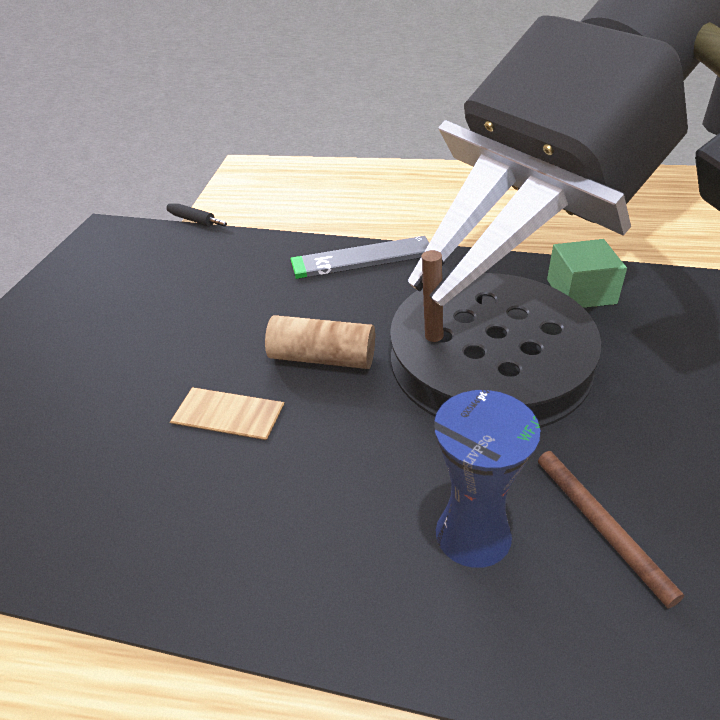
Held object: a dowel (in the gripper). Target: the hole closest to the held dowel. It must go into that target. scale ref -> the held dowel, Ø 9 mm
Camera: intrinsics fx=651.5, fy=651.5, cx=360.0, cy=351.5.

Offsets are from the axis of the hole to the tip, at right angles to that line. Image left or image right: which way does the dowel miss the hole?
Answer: Image left
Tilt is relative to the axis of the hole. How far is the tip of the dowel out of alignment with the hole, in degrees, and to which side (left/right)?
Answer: 3 degrees, right
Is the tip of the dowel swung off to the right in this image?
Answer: Yes.
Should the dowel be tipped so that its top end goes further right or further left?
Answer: right
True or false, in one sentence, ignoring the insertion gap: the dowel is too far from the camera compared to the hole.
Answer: False, it is not too far from the camera.
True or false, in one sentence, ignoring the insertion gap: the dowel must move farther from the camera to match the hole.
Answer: True, it must move farther from the camera.
